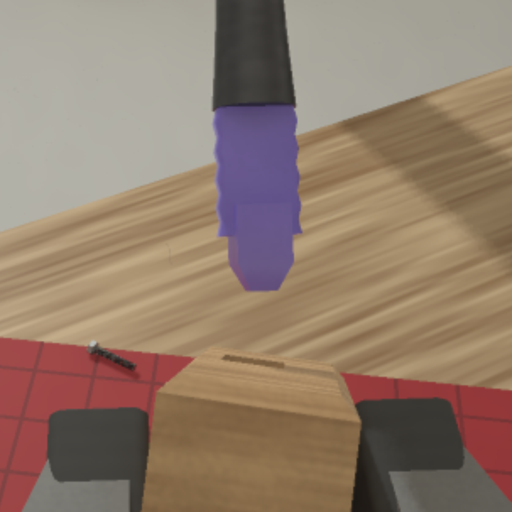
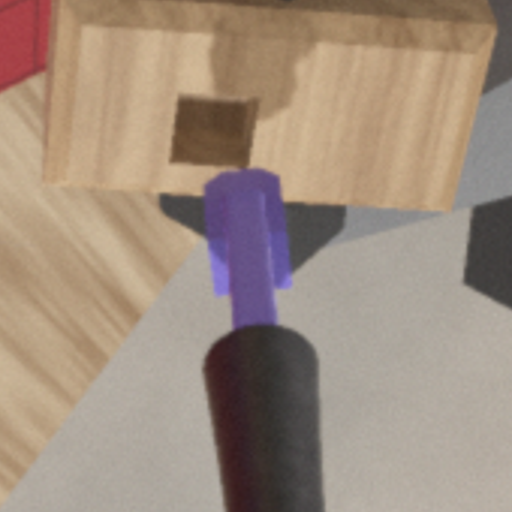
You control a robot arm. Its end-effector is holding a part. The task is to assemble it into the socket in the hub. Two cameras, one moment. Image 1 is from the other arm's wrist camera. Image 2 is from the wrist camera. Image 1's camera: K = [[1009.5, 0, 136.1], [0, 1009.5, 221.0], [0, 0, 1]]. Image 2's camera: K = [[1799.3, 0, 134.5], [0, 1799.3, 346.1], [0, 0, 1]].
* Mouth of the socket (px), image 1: [253, 361]
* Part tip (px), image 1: [261, 291]
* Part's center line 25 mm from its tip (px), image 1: [251, 45]
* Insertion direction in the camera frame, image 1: [-0.13, 0.99, -0.03]
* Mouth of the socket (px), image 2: [214, 131]
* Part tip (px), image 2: [242, 183]
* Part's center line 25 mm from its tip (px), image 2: [268, 443]
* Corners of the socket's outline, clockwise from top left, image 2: [178, 92], [260, 98], [248, 168], [168, 163]
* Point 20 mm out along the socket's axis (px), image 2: [236, 282]
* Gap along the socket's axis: 0.0073 m
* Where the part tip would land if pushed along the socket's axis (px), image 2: [233, 132]
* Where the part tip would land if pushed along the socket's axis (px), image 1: [252, 362]

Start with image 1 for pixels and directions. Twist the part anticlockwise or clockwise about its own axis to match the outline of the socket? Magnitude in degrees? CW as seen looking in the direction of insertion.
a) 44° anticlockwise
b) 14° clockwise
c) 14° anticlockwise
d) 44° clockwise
b

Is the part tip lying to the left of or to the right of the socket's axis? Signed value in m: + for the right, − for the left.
-0.0001

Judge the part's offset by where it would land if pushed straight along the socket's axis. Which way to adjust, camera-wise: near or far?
Far.

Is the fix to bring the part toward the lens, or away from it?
Away from the lens, 1.5 mm.

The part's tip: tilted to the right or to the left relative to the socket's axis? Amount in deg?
Right, 9°

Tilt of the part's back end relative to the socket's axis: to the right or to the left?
Left

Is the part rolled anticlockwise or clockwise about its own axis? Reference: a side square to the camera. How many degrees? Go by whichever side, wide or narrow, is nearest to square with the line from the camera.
Anticlockwise, 12°
